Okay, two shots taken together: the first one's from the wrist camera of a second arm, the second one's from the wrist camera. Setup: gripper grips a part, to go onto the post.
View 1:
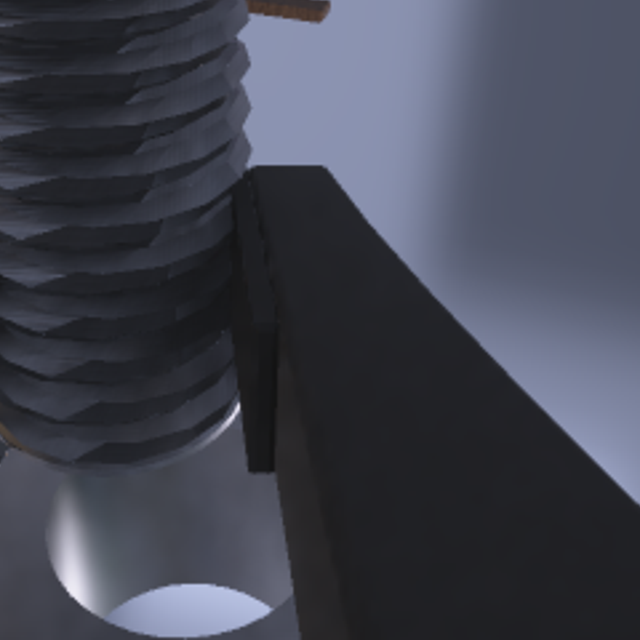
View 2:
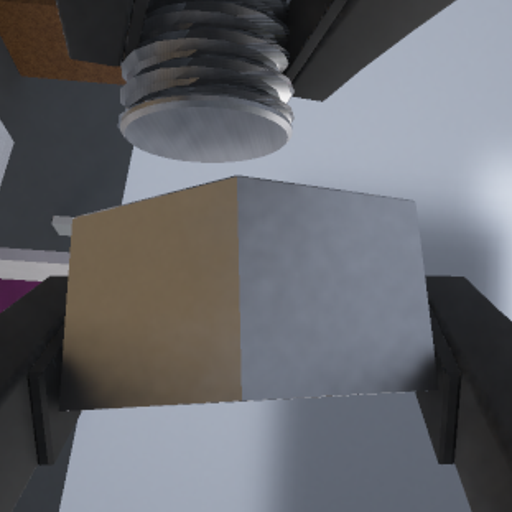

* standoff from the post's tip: 13 mm
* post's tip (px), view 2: (207, 138)

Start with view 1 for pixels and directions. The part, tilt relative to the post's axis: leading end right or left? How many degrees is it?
0 deg

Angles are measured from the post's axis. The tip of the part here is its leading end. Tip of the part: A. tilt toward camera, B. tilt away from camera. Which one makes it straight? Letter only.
A

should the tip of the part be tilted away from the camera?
no
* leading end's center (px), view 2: (251, 233)

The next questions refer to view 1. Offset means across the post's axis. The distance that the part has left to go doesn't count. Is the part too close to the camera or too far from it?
Too close

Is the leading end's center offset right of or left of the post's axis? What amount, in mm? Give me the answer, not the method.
5 mm right

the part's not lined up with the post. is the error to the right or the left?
to the right
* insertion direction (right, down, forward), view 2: [-0.02, -0.96, 0.28]
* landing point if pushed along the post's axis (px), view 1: (178, 395)
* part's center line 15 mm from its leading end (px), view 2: (254, 353)
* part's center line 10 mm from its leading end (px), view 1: (187, 604)
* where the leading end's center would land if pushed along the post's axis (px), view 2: (251, 136)
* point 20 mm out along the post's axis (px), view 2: (204, 287)
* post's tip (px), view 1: (115, 377)
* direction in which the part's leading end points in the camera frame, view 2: [-0.05, -0.94, 0.34]
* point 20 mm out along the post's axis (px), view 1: (126, 551)
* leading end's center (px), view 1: (183, 515)

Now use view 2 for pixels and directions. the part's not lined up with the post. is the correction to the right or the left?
to the left
